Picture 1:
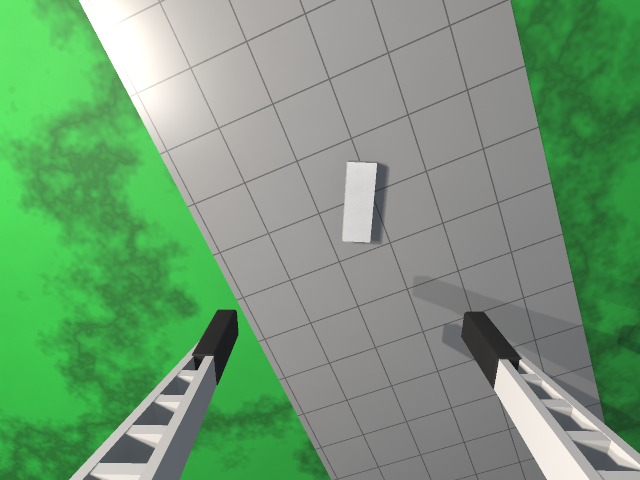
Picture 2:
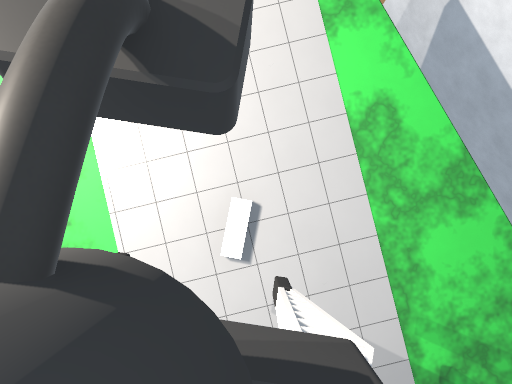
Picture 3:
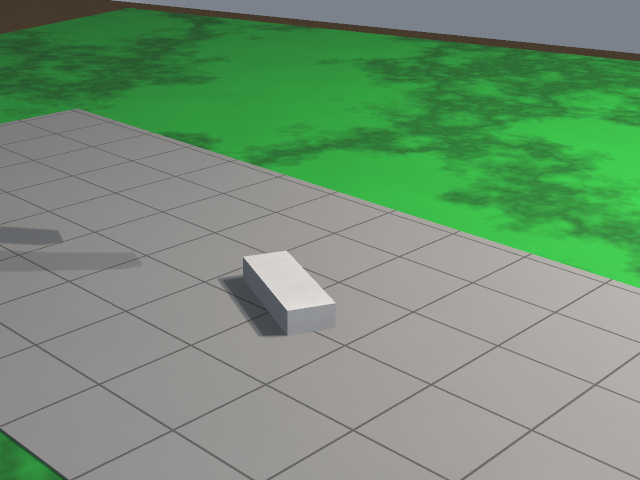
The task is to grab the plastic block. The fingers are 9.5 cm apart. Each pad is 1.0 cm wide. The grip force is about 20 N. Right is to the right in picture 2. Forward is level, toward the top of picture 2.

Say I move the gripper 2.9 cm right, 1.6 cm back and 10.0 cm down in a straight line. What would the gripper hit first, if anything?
Nothing
